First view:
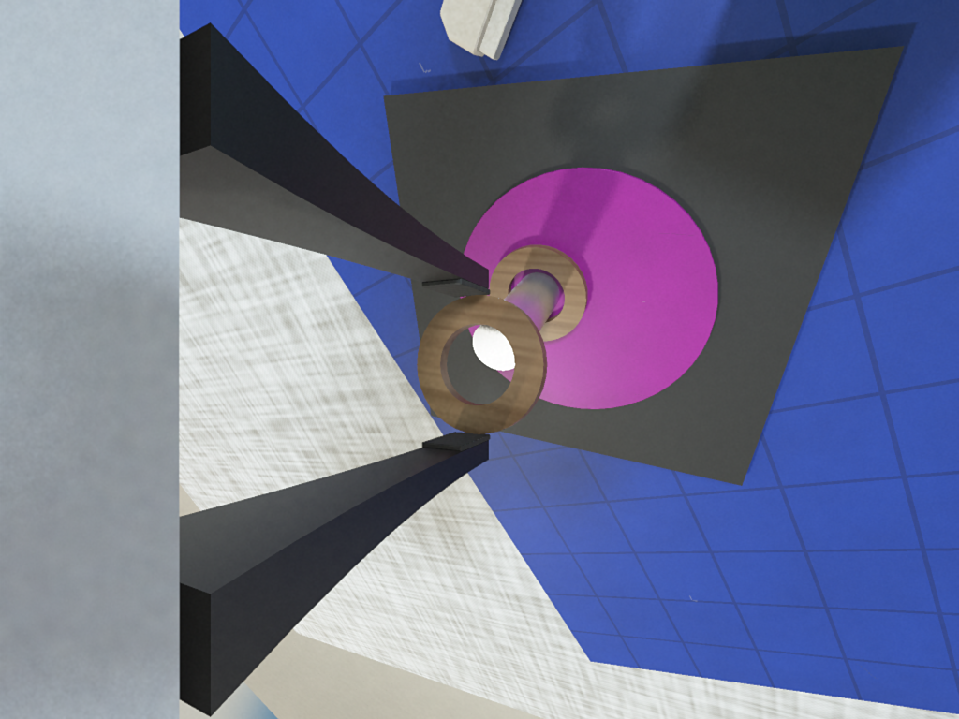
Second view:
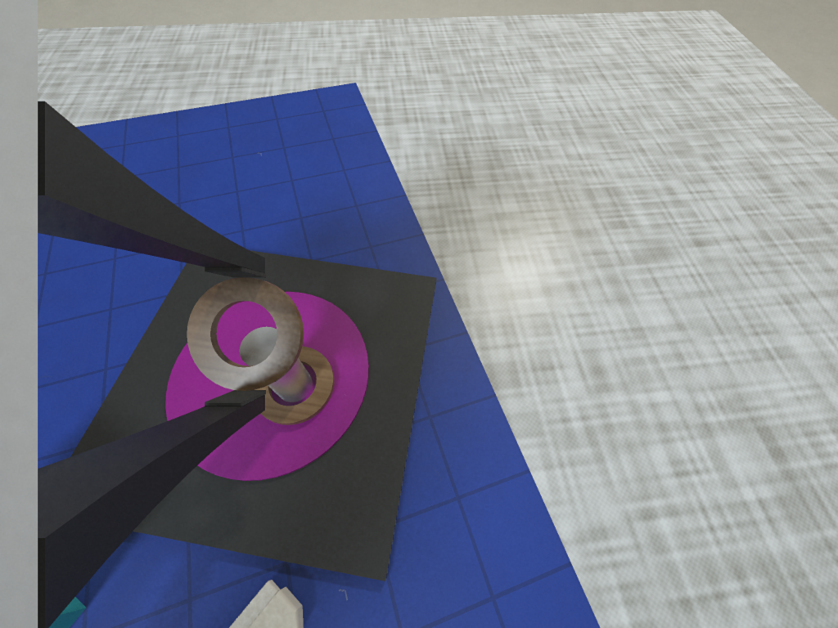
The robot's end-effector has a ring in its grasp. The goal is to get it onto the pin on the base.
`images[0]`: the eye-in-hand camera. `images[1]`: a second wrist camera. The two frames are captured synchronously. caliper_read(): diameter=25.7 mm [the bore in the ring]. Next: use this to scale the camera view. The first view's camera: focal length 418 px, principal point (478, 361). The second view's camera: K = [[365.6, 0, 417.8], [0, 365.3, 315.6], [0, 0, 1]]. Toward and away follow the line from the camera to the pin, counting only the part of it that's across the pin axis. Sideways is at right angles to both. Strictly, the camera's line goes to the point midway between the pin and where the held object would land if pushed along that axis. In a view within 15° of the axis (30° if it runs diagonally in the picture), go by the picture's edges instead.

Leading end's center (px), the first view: (481, 364)
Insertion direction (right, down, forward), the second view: [-0.02, 0.49, 0.87]
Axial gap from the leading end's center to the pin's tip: 14.4 mm
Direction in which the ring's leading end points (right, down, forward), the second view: [0.00, 0.00, 1.00]
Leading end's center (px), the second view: (249, 333)
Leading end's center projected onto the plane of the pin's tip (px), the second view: (261, 348)
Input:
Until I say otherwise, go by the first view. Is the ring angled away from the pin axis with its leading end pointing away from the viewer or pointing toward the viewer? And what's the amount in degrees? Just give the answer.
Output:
Away, 23°
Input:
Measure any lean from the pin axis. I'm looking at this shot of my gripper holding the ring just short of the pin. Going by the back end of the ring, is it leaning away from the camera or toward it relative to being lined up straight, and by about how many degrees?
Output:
Toward the camera, 23°
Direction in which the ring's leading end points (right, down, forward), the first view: [0.42, 0.00, 0.91]
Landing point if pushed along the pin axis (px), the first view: (497, 343)
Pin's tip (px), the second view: (262, 346)
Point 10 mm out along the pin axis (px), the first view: (487, 360)
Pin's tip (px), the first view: (497, 346)
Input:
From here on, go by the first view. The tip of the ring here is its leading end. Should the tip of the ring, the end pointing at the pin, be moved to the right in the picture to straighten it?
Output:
No
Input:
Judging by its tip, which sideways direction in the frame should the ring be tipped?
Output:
Left
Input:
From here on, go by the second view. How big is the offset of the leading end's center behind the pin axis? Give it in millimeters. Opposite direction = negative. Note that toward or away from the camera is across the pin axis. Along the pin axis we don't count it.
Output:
-0.7
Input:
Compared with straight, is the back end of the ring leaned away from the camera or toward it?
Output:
Toward the camera
